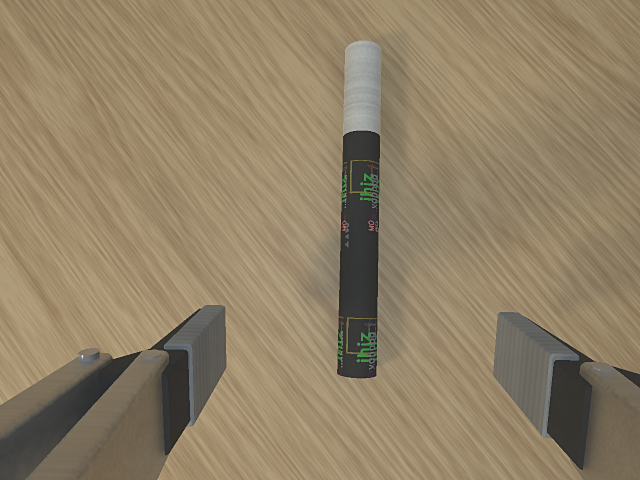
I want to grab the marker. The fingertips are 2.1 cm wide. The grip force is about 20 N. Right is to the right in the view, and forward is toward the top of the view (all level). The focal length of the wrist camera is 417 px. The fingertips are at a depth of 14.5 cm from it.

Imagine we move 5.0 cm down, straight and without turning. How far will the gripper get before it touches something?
About 3.3 cm
